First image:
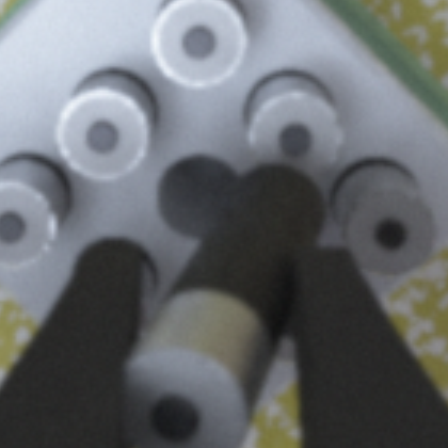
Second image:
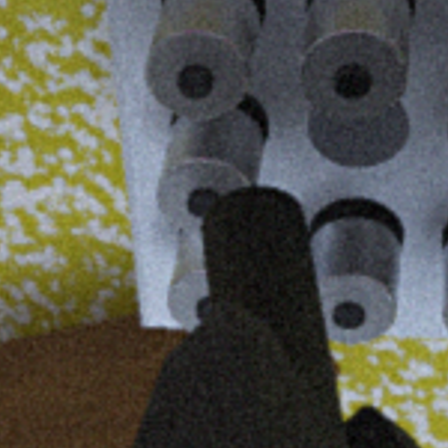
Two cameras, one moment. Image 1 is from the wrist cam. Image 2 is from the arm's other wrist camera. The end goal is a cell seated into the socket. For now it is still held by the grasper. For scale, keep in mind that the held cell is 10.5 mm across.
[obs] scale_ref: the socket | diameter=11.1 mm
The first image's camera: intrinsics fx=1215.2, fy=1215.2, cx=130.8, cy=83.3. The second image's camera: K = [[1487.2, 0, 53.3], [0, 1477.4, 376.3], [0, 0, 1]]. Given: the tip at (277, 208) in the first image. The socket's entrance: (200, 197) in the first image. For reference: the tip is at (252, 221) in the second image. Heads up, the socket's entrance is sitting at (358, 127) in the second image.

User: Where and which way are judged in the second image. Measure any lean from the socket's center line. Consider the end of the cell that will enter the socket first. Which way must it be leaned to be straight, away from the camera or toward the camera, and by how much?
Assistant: Away from the camera, 4°

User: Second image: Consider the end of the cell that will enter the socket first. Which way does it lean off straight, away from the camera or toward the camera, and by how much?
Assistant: Toward the camera, 4°

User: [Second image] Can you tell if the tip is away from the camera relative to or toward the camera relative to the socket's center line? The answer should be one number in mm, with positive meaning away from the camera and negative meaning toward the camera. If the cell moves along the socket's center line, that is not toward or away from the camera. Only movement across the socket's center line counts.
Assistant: -1.8

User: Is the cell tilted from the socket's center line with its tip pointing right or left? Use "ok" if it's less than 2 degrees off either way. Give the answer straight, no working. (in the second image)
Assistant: Left

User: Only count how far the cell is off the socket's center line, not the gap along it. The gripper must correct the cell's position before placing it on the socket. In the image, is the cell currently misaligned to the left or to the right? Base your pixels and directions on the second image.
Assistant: To the left

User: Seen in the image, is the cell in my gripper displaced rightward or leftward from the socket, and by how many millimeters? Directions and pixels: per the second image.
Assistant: Leftward, 9.6 mm
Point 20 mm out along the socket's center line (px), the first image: (196, 246)
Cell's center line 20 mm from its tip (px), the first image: (241, 283)
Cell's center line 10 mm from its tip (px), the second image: (263, 292)
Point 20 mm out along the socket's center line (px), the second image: (347, 241)
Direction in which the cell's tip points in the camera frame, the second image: [-0.02, -0.75, 0.66]
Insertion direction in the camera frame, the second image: [0.20, -0.70, 0.69]
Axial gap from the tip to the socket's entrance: 20.7 mm
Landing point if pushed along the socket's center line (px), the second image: (271, 105)
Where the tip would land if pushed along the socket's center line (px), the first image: (270, 162)

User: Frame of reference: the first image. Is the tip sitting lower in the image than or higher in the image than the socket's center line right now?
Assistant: Higher
